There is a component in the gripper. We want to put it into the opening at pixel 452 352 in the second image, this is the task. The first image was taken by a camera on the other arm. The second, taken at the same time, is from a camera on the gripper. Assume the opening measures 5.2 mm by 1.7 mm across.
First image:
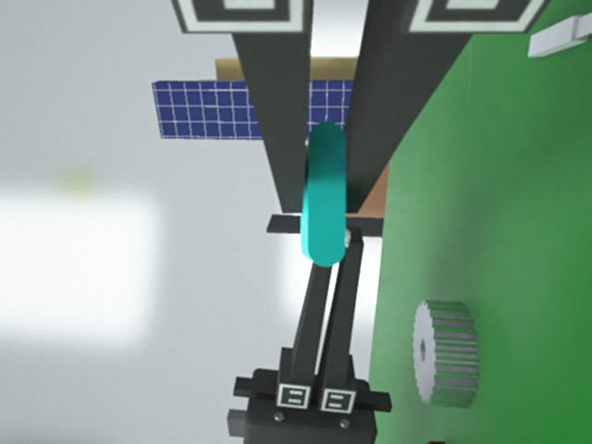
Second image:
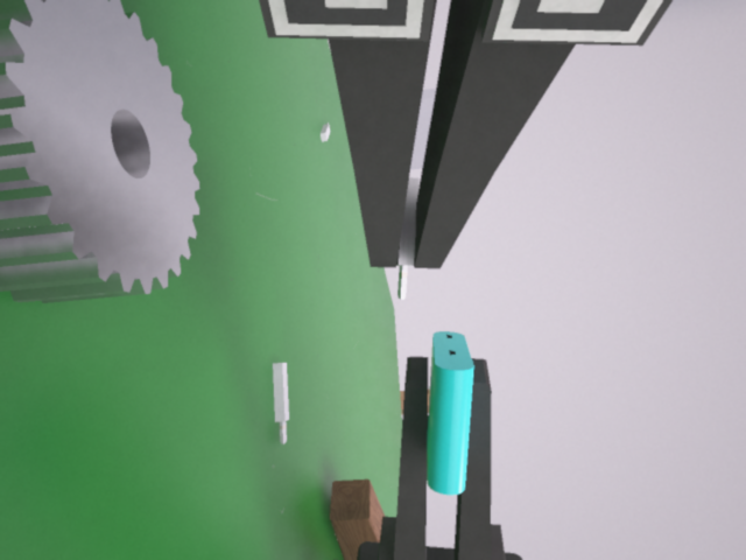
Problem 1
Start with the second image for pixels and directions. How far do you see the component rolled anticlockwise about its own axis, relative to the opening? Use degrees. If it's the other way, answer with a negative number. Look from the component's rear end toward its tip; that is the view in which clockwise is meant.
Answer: 13
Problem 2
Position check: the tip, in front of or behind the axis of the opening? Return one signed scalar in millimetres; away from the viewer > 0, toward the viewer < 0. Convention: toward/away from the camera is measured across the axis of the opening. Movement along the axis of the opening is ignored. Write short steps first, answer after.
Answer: Tip at (401, 299), opening at (452, 352)
Gap along the axis ≈ 16.1 mm
Pushed straight in, it lands at (398, 358)
Its miss has a component of 9.3 px toward the viewer
Scale that way ≈ 1.07 px/mm
Offset = 9.3 / 1.07 = 8.7 mm
Answer: -8.7
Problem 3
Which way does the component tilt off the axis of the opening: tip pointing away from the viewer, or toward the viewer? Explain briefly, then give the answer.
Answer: If it were straight, the component would be seen about 79° from end-on
It's seen about 90° from end-on
Its rear end leans 90 - 79 = 11° away from the viewer, so its tip points toward the viewer
Answer: Toward
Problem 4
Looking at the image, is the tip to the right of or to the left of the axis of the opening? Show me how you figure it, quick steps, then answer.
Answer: Tip at (401, 299), opening at (452, 352)
Gap along the axis ≈ 16.1 mm
Pushed straight in, it lands at (398, 358)
Its miss has a component of 53.3 px to the left
Scale that way ≈ 3.64 px/mm
Offset = 53.3 / 3.64 = 14.6 mm
Answer: Left
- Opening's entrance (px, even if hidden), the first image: (314, 217)
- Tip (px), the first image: (347, 241)
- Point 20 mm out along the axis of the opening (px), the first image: (310, 220)
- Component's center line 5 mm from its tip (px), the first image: (345, 239)
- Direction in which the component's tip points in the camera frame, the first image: [0.05, 0.14, -0.99]
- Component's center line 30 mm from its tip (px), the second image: (409, 186)
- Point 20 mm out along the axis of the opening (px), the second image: (457, 282)
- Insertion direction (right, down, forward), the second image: [-0.04, 0.99, 0.15]
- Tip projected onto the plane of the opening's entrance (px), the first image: (355, 241)
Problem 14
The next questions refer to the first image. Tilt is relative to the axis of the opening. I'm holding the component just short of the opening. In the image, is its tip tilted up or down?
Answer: Down
